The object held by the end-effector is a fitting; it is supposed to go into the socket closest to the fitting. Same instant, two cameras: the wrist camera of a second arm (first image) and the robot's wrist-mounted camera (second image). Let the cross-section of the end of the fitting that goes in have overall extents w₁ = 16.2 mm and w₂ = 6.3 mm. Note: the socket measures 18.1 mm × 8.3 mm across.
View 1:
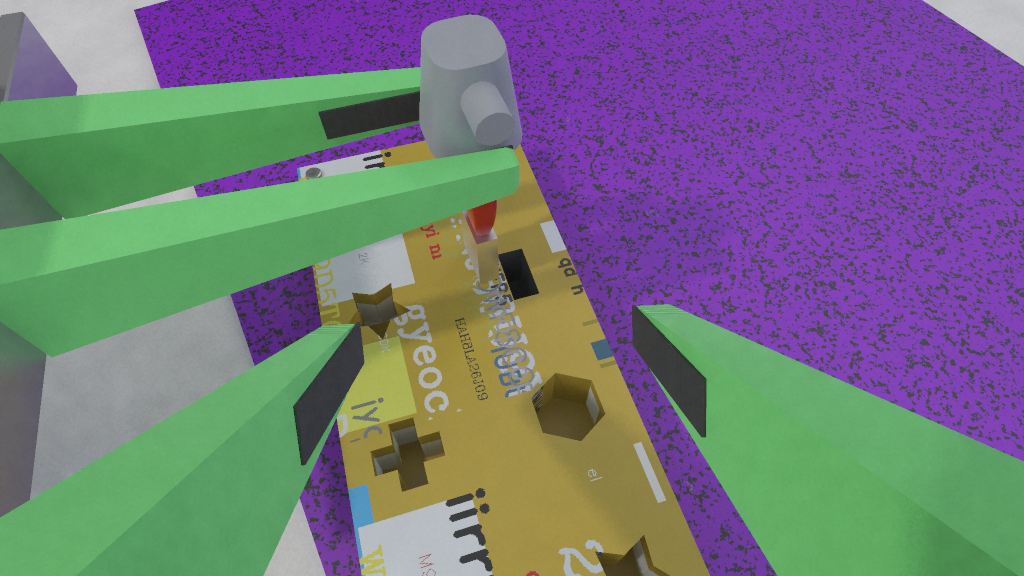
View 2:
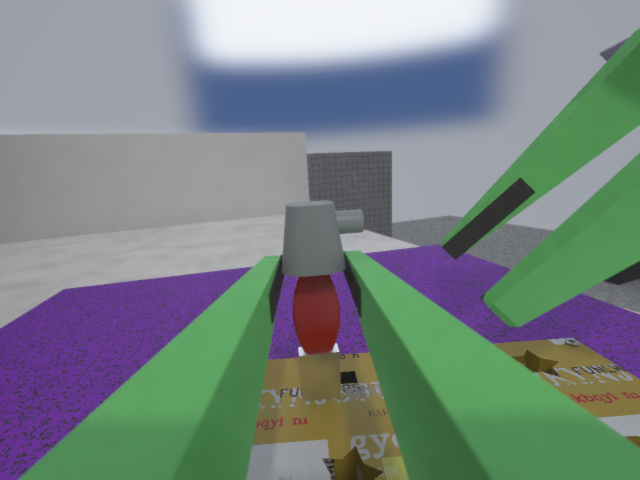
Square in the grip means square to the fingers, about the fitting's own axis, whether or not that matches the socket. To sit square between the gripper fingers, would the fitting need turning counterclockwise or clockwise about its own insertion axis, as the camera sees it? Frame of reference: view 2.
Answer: Clockwise
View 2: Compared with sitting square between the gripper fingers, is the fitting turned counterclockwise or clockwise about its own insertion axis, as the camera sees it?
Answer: Counterclockwise
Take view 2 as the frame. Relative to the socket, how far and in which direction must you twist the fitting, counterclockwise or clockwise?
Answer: Twist it 3.4° clockwise.
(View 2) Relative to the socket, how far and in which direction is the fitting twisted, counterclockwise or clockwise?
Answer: It's twisted 3.4° counterclockwise.
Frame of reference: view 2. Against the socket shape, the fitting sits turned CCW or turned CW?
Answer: CCW
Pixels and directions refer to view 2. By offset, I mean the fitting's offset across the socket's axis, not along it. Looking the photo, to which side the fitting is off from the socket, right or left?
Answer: Left
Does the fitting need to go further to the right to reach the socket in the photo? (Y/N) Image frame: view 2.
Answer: Y
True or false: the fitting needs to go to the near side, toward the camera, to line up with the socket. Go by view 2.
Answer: False
